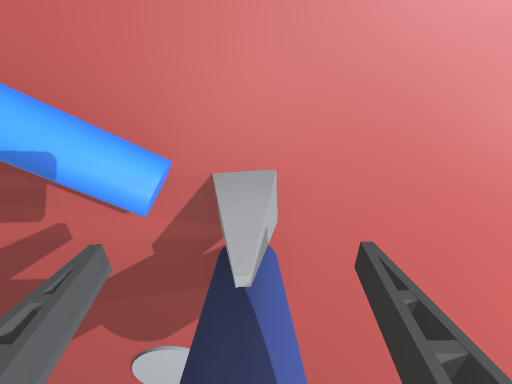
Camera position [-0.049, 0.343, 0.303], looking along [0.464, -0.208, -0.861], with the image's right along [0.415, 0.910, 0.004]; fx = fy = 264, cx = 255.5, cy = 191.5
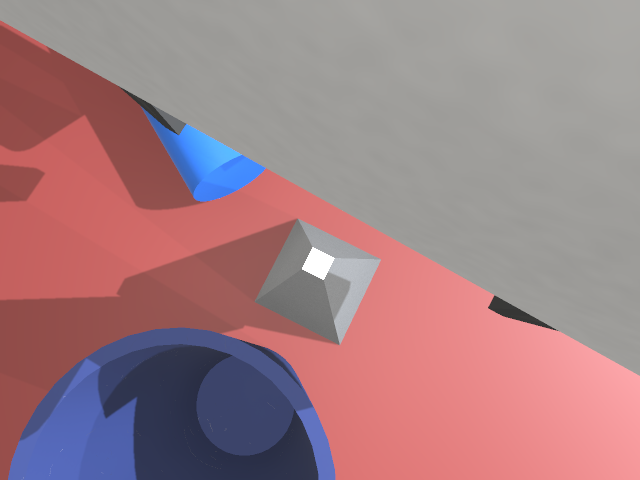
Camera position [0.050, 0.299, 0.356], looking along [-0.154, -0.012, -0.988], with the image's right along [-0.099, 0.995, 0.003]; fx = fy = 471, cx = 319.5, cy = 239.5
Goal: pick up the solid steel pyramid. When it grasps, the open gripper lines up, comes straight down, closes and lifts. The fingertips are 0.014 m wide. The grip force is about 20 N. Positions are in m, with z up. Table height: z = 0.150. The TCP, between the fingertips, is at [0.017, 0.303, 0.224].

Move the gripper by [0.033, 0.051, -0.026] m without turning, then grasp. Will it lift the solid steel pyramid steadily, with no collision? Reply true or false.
false

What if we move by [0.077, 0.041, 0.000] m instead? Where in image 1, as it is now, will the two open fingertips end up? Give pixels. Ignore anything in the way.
[273, 334] and [472, 332]

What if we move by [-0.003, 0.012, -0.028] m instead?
[150, 202] and [360, 200]

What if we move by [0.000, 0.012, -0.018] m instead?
[146, 221] and [369, 219]
